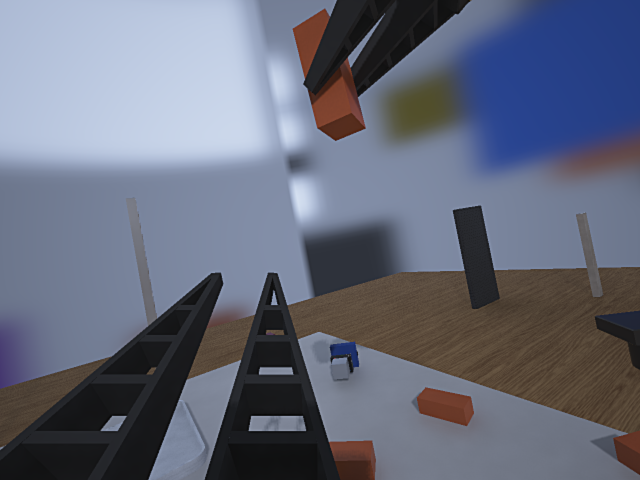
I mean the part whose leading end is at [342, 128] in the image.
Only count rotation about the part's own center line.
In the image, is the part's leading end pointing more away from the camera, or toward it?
toward
